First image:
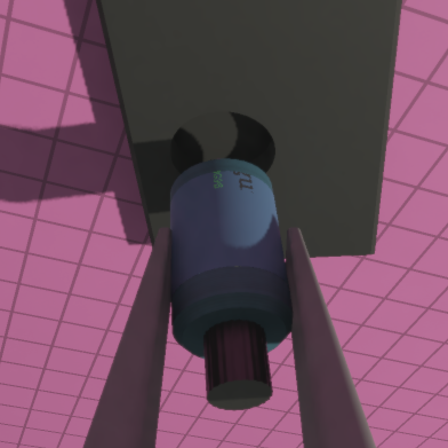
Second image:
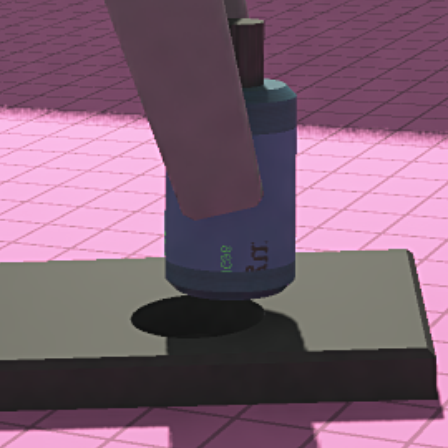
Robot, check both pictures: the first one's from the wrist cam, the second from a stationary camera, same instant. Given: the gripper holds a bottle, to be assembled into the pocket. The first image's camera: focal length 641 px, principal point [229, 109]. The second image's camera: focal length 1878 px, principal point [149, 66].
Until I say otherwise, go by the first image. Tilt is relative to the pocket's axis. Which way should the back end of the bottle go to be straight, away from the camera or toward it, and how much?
Toward the camera, 3 degrees.
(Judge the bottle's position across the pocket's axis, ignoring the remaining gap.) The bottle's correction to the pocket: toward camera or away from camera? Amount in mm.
Toward camera, 7 mm.
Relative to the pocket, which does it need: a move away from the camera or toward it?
toward
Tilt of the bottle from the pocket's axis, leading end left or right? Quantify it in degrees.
left, 5 degrees
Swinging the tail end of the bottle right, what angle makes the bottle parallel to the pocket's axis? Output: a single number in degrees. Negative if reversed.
-5
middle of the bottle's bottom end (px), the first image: [220, 188]
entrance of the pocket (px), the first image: [222, 152]
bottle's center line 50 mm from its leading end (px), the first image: [239, 388]
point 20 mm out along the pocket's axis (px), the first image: [221, 213]
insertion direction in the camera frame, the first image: [0.00, -0.63, 0.78]
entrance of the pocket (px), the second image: [197, 315]
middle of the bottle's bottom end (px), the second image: [229, 286]
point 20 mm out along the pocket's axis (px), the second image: [192, 216]
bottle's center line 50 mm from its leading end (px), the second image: [231, 28]
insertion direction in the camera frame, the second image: [0.06, 0.98, 0.19]
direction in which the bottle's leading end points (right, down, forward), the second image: [0.00, 0.99, 0.12]
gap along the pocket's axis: 0.006 m
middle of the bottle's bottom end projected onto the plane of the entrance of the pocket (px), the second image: [231, 315]
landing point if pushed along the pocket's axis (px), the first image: [221, 171]
